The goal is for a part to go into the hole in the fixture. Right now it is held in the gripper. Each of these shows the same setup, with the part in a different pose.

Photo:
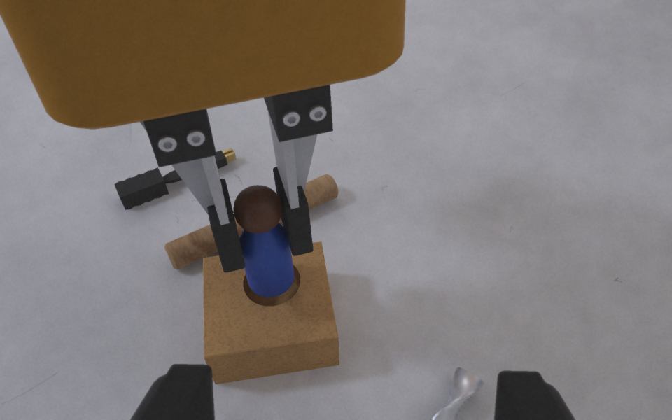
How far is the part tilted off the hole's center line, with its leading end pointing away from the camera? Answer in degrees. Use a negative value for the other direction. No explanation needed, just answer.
0
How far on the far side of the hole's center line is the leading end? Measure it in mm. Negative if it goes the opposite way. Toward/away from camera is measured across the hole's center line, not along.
0.0
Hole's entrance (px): [271, 281]
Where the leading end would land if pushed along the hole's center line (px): [271, 281]

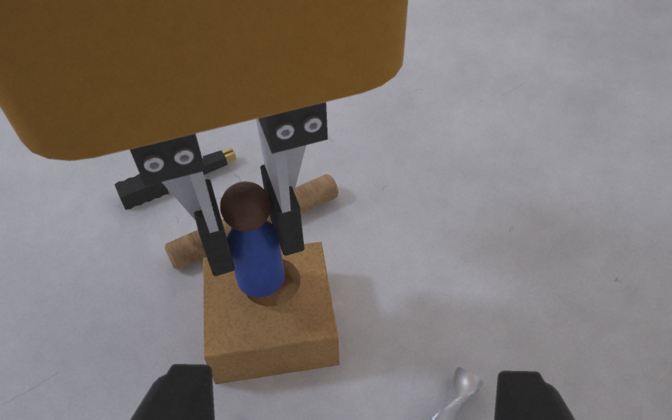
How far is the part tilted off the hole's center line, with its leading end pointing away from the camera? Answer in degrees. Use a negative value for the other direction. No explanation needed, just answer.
0
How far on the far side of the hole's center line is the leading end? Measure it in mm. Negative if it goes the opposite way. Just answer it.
-2.6
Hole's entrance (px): [271, 281]
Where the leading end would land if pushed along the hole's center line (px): [263, 288]

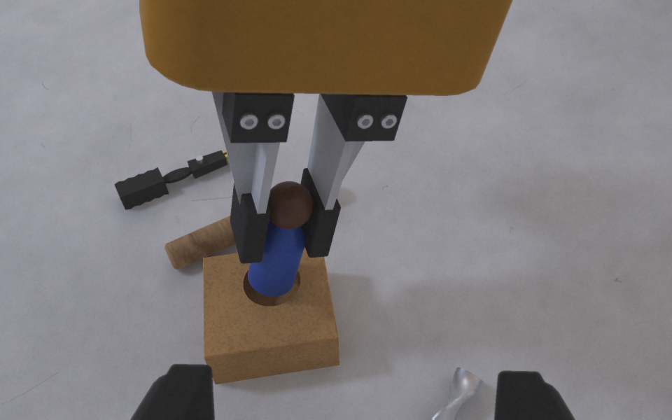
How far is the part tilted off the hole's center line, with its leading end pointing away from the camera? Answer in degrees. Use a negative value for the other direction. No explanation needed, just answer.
0
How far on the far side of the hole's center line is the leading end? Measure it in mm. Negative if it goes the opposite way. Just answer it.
-0.4
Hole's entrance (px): [271, 281]
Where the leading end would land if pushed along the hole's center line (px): [271, 282]

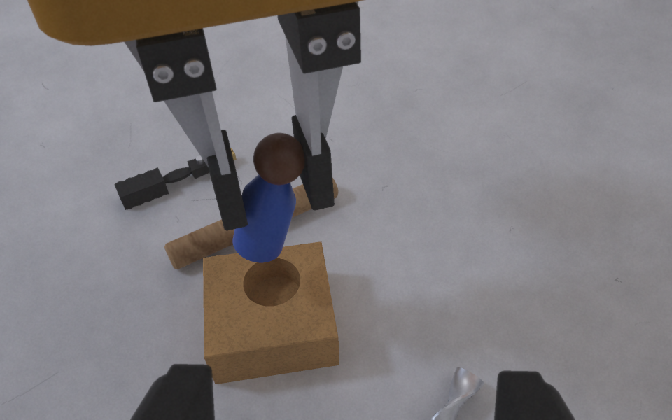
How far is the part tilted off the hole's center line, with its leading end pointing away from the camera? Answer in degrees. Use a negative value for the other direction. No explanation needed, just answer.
-1
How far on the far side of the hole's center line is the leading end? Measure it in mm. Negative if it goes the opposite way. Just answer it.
1.5
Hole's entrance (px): [271, 281]
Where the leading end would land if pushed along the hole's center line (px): [265, 279]

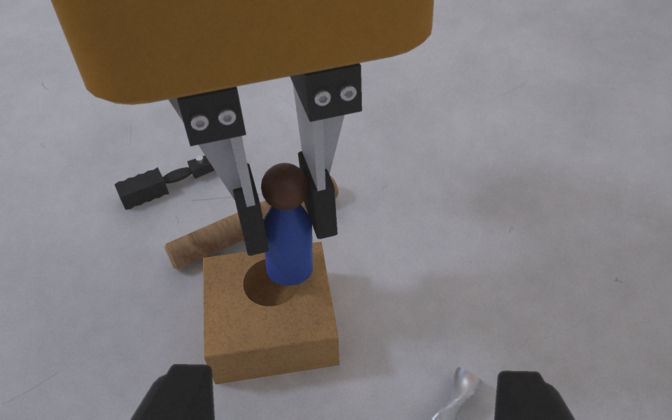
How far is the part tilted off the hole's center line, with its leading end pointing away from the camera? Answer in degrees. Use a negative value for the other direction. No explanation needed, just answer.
-8
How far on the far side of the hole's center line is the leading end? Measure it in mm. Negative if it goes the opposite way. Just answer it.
1.8
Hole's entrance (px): [271, 281]
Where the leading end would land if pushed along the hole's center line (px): [290, 274]

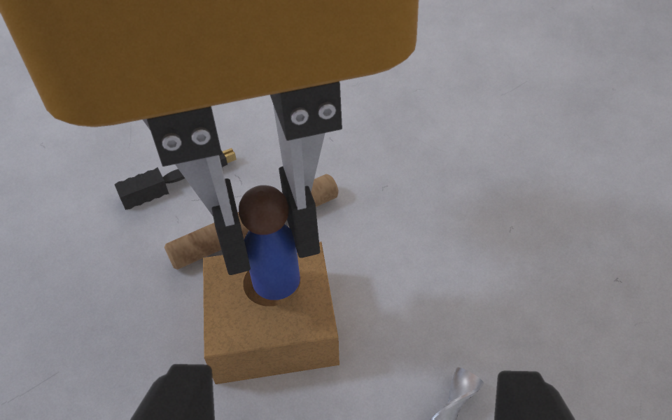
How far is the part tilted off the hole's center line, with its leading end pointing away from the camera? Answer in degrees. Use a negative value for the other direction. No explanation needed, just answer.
0
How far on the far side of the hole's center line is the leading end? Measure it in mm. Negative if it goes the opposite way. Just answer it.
-4.3
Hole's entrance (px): [271, 281]
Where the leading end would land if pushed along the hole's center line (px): [277, 289]
